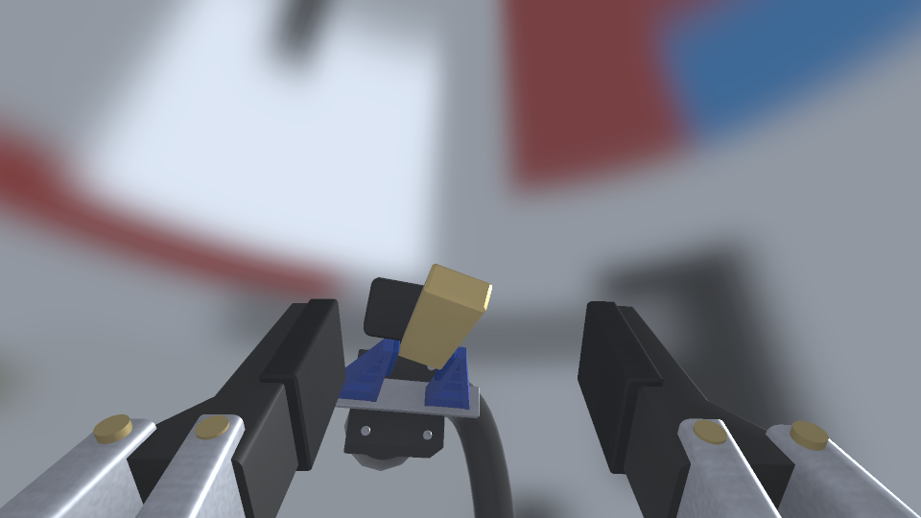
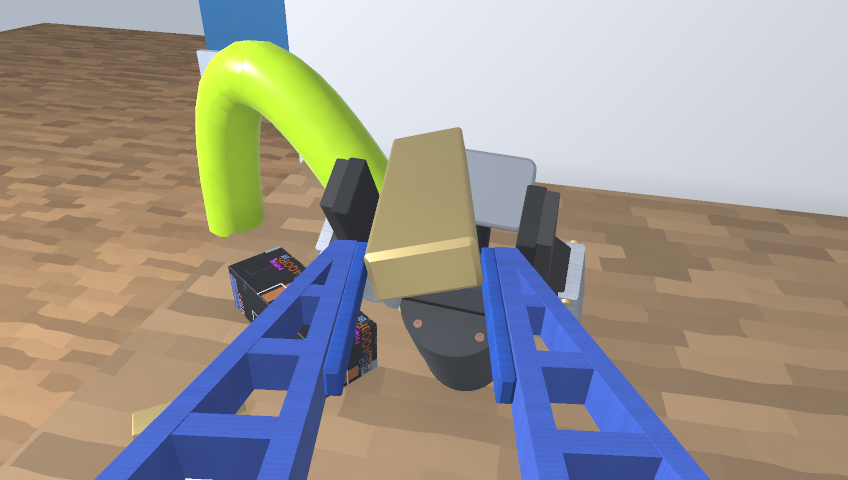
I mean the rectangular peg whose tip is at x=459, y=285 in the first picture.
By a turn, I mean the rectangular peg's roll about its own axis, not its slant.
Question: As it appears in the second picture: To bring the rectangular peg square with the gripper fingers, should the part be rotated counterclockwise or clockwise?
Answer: Clockwise
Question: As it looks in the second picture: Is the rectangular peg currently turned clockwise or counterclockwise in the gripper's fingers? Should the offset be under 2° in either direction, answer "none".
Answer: Counterclockwise
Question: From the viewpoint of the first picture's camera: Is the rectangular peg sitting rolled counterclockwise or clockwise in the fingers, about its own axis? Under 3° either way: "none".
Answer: Clockwise
